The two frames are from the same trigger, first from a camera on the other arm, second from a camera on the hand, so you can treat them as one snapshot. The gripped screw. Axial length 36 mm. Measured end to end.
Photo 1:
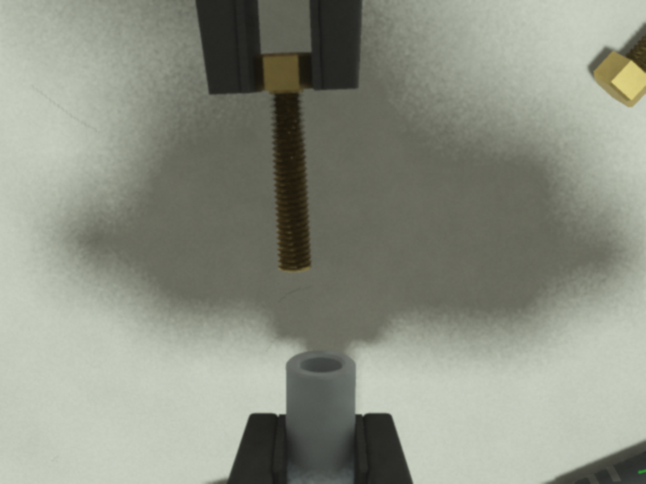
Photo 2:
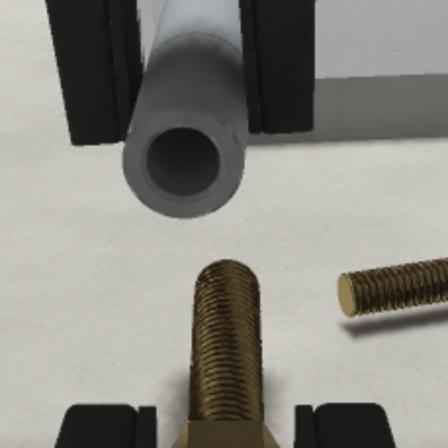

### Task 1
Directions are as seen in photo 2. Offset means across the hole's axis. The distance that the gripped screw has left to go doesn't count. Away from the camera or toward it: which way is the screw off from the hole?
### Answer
away

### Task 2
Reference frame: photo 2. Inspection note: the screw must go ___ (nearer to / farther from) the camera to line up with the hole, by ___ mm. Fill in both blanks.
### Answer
Nearer to, 4.8 mm

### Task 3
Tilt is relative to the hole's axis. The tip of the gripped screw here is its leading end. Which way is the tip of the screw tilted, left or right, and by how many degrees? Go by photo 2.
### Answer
Left, 2.6 degrees

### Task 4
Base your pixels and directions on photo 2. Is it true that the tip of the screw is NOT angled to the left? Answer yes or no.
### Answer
no
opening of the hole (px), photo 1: (320, 362)
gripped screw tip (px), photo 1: (295, 268)
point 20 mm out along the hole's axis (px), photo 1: (321, 248)
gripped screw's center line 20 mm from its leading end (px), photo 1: (289, 152)
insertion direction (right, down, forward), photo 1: [-0.01, 0.97, 0.23]
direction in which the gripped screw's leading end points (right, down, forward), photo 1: [0.04, 0.97, 0.22]
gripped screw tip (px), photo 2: (226, 287)
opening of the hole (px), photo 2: (182, 164)
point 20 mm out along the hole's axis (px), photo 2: (165, 254)
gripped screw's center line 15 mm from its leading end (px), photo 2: (226, 372)
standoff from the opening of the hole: 15.0 mm
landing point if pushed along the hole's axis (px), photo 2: (234, 218)
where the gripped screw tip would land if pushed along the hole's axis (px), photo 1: (295, 349)

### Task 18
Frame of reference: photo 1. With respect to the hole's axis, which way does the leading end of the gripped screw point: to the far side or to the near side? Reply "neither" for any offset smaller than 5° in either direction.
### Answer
neither
